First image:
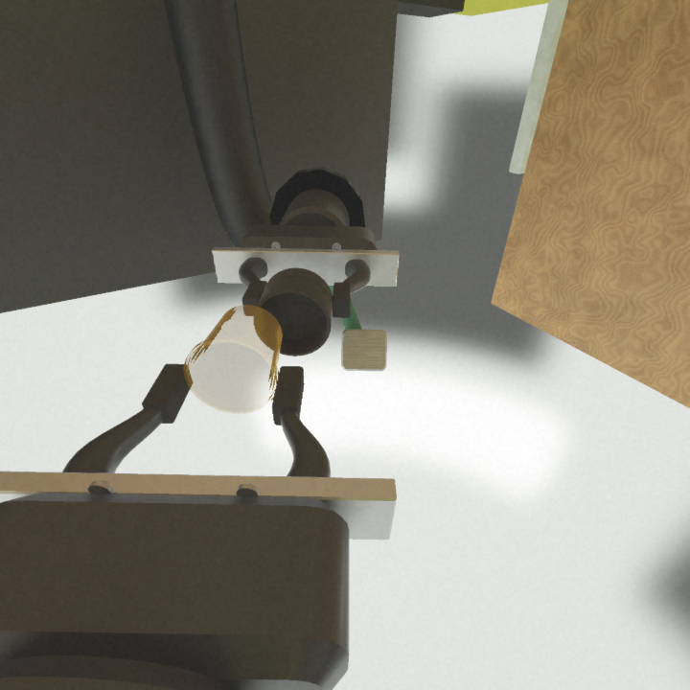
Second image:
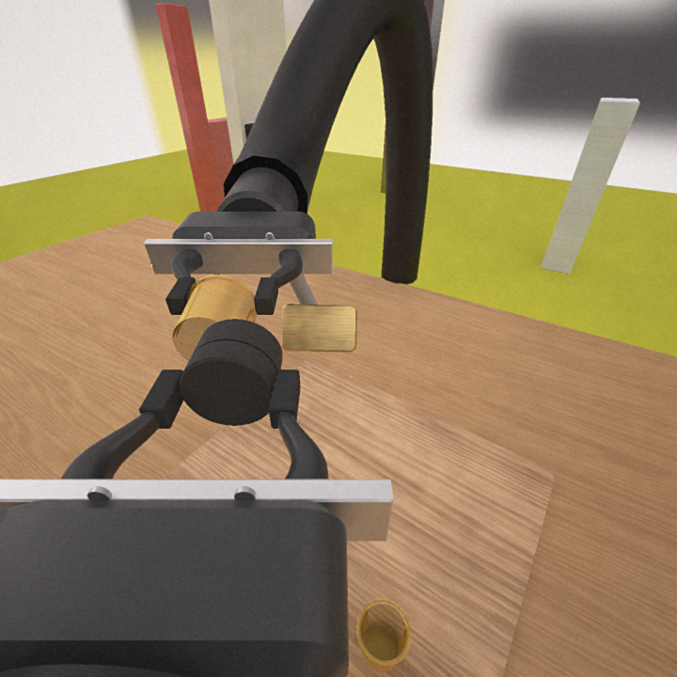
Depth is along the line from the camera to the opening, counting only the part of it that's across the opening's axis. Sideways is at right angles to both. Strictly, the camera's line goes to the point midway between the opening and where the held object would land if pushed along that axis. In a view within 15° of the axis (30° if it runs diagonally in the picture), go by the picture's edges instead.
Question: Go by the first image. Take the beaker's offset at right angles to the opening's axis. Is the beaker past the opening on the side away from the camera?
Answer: Yes
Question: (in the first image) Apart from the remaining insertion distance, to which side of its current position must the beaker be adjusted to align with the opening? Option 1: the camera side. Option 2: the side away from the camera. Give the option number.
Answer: 1
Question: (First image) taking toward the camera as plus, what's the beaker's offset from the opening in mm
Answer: -6.2 mm
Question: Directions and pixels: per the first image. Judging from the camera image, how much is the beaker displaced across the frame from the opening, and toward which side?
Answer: 15.2 mm toward the left
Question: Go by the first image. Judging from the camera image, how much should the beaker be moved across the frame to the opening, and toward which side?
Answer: 15.2 mm toward the right
